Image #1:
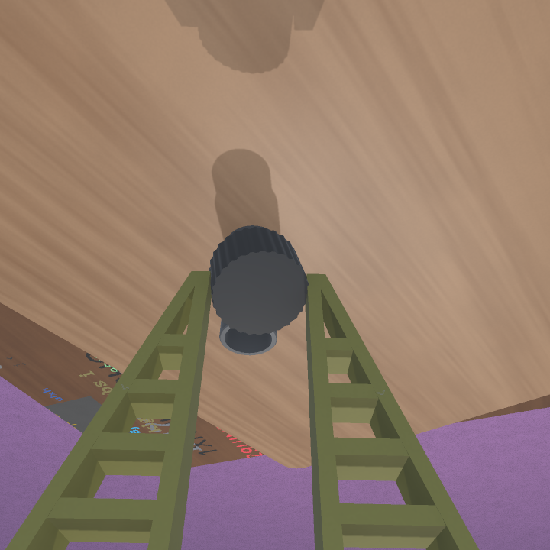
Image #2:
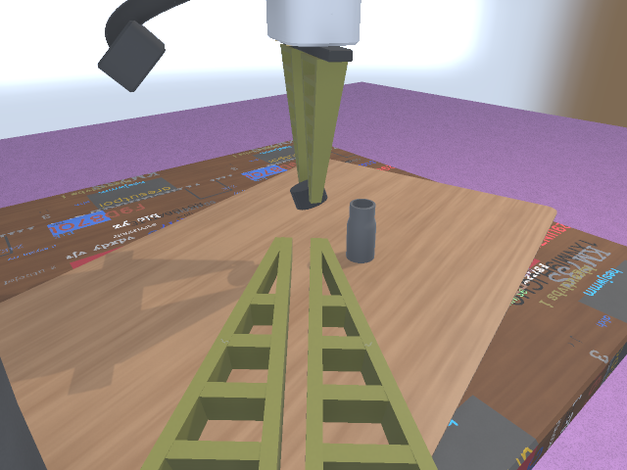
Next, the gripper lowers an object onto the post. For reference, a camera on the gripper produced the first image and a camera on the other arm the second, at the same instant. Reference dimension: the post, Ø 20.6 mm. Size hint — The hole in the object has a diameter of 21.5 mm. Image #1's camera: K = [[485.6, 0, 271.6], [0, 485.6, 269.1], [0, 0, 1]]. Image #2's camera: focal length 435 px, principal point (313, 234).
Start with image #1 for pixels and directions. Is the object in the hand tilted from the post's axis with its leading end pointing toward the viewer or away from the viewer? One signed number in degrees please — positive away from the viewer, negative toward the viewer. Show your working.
If it were straight, the object would be seen about 45° from end-on
It's seen about 29° from end-on
Its back end leans 45 - 29 = 16° toward the viewer, so its leading end points away from the viewer
So: 16
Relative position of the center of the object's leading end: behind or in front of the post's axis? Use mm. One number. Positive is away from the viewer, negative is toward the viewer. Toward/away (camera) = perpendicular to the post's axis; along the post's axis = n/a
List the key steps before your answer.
Image #1: leading end at (254, 267), post at (248, 339)
Image #2: leading end at (312, 202), post at (362, 203)
Let g be the gap along the axis, d the offset away from image #1's camera, and s the offset to the right in image #1
s ≈ 0.6 mm
In image #1 it looks -20.4 mm out along the axis: 0.8 g + 0.6 d = -20.4
In image #2 it looks -38.8 mm across the axis (right is positive): 0.94 d - 0.34 s = -38.8
Solving: g = 5.3 mm, d = -41.1 mm
So: -41.1
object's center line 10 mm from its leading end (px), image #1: (258, 285)
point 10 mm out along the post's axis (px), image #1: (246, 362)
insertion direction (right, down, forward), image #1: [0.01, -0.71, 0.71]
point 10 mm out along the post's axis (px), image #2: (363, 191)
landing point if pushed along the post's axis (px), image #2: (312, 208)
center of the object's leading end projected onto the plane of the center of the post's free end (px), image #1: (254, 255)
